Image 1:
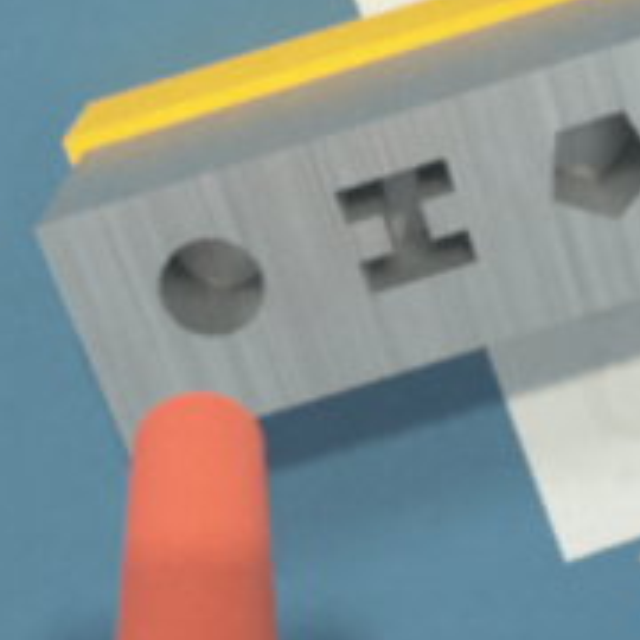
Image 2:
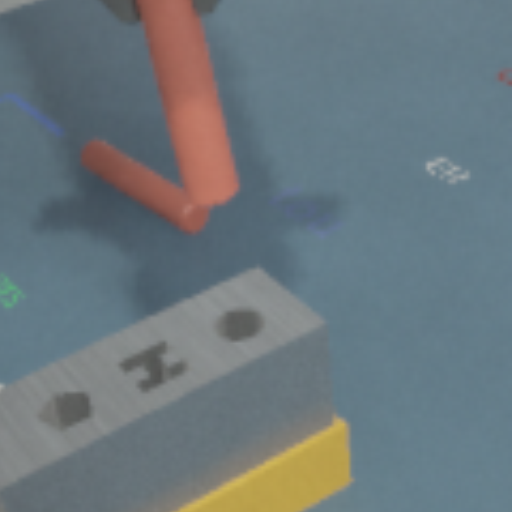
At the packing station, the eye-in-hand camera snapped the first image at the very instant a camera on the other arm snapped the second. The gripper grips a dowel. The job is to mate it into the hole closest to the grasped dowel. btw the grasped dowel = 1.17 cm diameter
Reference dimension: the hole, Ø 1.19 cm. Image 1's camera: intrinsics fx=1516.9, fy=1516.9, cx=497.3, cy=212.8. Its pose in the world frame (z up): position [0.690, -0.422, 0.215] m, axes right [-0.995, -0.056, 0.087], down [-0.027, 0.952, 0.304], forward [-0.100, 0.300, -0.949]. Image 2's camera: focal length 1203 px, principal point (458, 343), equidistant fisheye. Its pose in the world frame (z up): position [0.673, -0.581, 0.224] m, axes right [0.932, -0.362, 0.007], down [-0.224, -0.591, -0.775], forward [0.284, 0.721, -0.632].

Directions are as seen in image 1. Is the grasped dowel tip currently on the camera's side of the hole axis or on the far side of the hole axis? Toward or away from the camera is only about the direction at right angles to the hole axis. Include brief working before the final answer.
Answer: Image 1: tip at (197, 443), hole at (211, 287)
Image 2: tip at (213, 195), hole at (239, 324)
Let g be the gap along the axis, d the offset away from image 1's camera, and s the offset to the right in image 1
s ≈ 2.3 mm
In image 1 it looks 14.1 mm out along the axis: 0.36 g + 0.93 d - 0.02 s = 14.1
In image 2 it looks 28.6 mm out along the axis: 0.79 g + 0.61 d + 0.04 s = 28.6
Solving: g = 34.7 mm, d = 1.8 mm
=> Far side

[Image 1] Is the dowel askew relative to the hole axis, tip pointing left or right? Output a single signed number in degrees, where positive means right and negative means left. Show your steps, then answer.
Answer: Tip at (197, 443)
20 mm back along its center line: (197, 569)
If it were straight, that would be at (172, 556)
The difference has a component of 27.0 px right
At about 12.76 px/mm, that's 27.0 / 12.76 = 2.1 mm
Its tail end leans asin(2.1 / 20) = 6° that way, so its tip points left
=> -6

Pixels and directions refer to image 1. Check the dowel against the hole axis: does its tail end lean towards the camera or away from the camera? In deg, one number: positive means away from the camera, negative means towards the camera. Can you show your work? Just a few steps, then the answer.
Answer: If it were straight, the dowel would be seen about 27° from end-on
It's seen about 30° from end-on
Its tail end leans 30 - 27 = 3° away from the camera, so its tip points towards the camera
=> 3
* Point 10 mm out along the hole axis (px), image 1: (203, 320)
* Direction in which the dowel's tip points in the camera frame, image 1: [-0.18, -0.36, 0.91]
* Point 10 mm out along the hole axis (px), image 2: (235, 289)
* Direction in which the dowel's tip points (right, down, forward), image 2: [0.10, 0.79, 0.61]
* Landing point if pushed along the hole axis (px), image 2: (229, 320)
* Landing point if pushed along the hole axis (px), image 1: (228, 306)

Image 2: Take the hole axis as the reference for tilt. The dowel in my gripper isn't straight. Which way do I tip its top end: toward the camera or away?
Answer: Toward the camera.

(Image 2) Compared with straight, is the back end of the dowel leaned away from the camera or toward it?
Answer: Away from the camera
